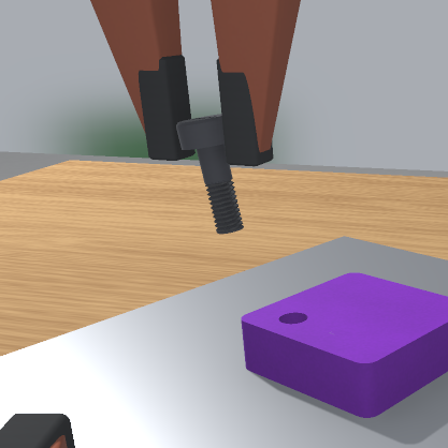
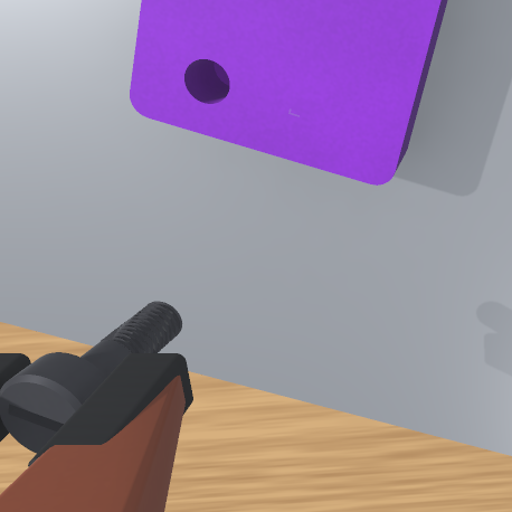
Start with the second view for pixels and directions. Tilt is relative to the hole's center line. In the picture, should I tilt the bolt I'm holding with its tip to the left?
Yes

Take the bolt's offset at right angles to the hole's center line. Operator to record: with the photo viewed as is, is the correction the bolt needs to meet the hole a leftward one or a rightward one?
Leftward

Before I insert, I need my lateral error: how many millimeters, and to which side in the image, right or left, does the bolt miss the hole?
2.0 mm, right

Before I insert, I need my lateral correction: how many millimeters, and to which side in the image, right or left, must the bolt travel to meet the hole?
2.0 mm, left

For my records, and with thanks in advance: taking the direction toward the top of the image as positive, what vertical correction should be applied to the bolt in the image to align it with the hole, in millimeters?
+27.0 mm
